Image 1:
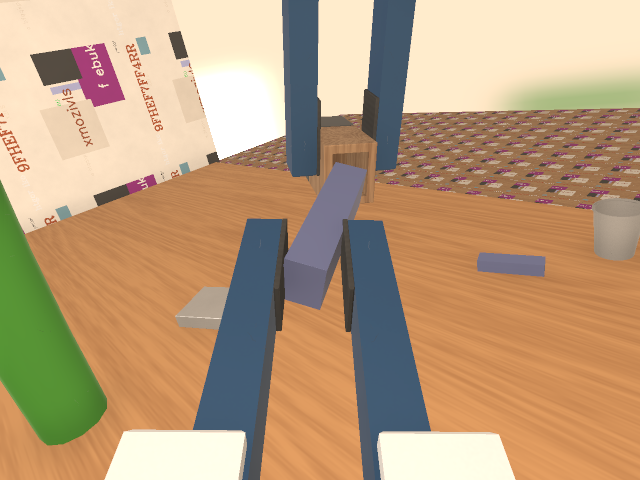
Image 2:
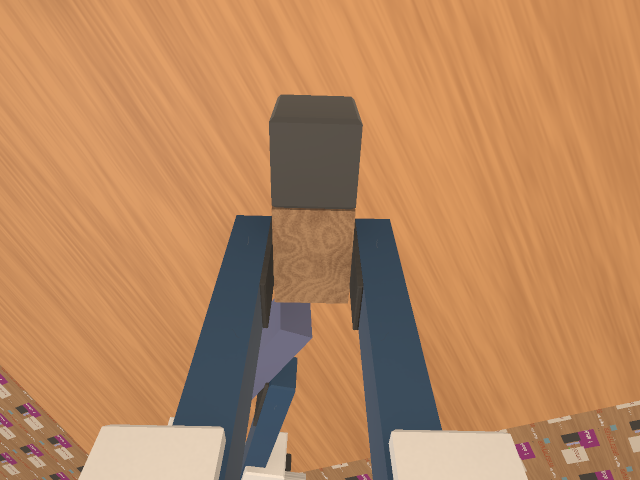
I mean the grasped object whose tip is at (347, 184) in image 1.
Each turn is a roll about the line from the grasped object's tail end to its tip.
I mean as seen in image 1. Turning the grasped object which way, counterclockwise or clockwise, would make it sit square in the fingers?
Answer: counterclockwise
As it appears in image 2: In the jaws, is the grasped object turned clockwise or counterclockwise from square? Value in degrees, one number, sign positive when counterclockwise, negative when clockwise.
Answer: 6
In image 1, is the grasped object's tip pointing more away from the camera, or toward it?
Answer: away
